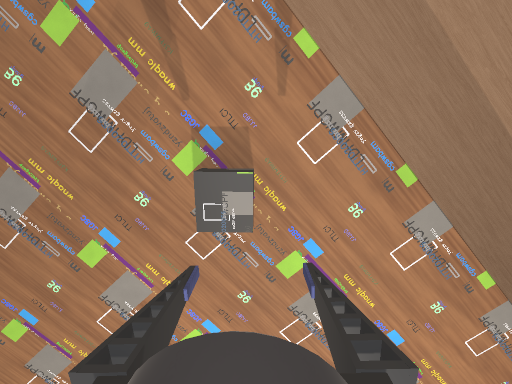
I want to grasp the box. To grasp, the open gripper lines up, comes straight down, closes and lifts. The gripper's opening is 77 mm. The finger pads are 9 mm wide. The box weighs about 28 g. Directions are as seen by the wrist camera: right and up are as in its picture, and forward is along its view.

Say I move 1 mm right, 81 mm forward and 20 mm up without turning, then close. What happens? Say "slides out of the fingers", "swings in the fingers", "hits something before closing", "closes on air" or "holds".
hits something before closing
